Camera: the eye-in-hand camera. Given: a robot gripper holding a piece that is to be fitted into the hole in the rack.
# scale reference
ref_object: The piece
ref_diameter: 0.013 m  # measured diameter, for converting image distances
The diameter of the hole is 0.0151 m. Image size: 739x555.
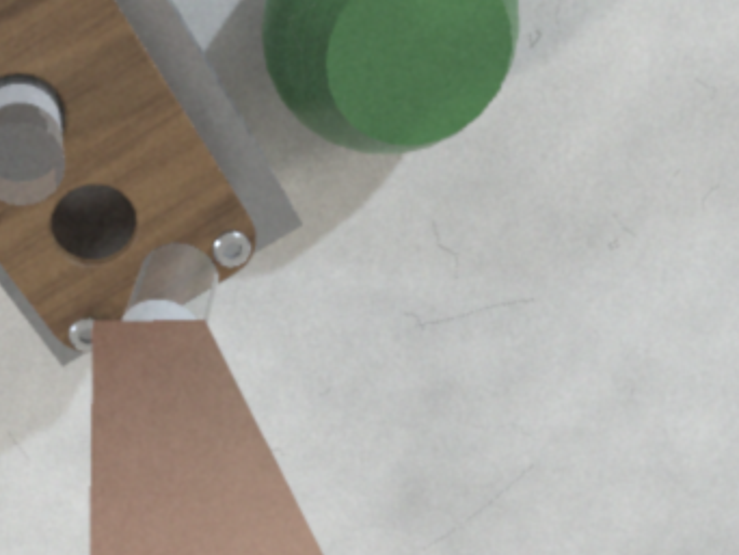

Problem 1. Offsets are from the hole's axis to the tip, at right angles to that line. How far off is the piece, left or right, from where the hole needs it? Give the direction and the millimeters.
12.1 mm right

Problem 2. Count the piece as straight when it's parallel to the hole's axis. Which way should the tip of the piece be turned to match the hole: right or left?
Left

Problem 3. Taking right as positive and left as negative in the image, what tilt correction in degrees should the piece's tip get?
-16°

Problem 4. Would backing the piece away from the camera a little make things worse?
Yes

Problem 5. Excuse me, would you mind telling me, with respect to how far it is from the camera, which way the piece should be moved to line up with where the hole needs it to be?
Nearer the camera
